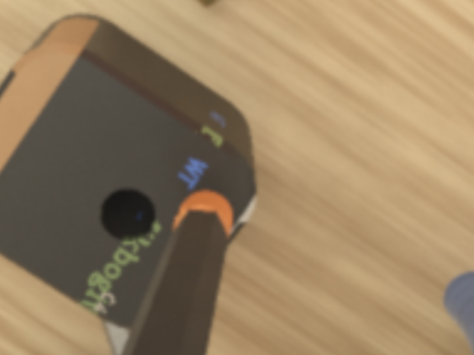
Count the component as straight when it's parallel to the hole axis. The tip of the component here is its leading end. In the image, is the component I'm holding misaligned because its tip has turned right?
Yes

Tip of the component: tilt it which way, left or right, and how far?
4° to the left

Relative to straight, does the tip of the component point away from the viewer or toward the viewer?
away

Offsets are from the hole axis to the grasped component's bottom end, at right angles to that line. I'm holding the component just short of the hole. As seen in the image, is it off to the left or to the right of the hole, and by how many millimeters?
To the right, 14.7 mm

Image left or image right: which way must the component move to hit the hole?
Image left

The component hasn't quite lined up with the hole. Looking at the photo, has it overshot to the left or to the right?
It has overshot to the right.

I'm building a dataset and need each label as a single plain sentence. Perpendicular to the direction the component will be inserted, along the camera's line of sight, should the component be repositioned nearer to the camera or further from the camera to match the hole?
It should be repositioned further from the camera.

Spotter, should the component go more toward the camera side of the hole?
No

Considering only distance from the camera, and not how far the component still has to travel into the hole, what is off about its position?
It is too close to the camera
